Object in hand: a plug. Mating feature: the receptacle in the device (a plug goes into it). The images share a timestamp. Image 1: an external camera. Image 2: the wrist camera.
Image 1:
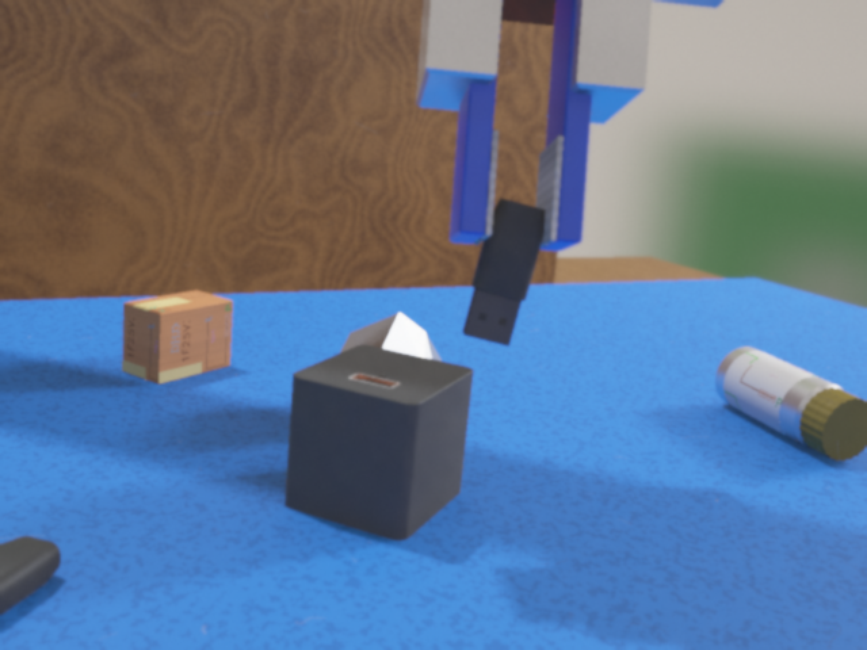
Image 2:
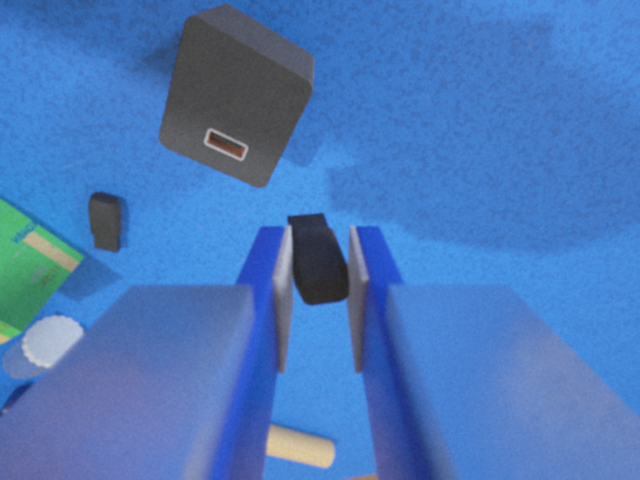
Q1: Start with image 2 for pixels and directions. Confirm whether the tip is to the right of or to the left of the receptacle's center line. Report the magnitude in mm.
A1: 30.8 mm right
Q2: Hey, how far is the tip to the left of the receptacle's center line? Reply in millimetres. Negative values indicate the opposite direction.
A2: -30.8
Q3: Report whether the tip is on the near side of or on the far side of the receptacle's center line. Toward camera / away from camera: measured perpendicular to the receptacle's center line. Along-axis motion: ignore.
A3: Far side
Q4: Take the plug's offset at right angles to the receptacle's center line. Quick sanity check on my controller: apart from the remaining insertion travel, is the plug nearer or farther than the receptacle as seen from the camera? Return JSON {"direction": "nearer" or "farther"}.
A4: {"direction": "farther"}
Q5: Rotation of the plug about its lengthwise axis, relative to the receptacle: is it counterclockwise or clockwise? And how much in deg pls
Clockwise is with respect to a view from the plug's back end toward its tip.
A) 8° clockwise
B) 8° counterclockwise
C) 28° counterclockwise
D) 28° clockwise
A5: C
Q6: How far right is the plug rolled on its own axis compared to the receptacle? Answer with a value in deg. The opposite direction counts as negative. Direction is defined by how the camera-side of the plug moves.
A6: -28
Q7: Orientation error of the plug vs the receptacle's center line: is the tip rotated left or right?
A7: Left
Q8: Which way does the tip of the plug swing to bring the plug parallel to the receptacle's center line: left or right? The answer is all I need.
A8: Right
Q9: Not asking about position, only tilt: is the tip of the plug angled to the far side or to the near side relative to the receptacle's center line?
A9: Far side
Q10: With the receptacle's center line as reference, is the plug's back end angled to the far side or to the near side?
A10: Near side
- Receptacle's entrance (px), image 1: (374, 380)
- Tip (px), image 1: (485, 339)
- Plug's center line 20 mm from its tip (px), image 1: (506, 263)
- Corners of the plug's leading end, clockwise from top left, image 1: (461, 332), (506, 343), (509, 346), (463, 335)
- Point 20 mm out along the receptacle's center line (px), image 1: (380, 309)
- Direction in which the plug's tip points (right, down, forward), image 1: [-0.26, 0.96, 0.12]
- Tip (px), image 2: (305, 219)
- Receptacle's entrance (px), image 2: (226, 145)
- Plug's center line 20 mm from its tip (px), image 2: (315, 255)
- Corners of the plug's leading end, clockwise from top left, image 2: (286, 215), (323, 212), (323, 224), (287, 227)
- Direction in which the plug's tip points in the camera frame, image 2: [-0.17, -0.54, 0.82]
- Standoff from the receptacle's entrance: 18.6 mm
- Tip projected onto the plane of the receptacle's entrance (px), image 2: (307, 190)
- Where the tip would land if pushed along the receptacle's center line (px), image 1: (477, 408)
